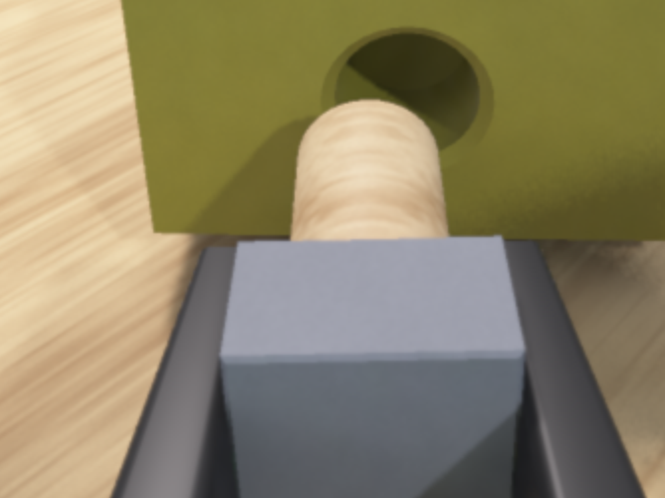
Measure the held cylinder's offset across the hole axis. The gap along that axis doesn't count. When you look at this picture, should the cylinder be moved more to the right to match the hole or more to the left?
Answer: right
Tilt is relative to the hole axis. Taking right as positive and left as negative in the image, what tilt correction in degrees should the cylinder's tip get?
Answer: 3°
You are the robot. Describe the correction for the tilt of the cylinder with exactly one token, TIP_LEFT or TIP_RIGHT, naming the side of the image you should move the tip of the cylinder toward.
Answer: TIP_RIGHT
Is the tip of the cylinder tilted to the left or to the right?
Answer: The tip is tilted to the left.
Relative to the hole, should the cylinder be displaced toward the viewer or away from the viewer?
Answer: Toward the viewer
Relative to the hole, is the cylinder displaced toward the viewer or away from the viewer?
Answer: Away from the viewer
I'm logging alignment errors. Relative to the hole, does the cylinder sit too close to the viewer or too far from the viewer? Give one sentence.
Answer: It sits too far from the viewer.
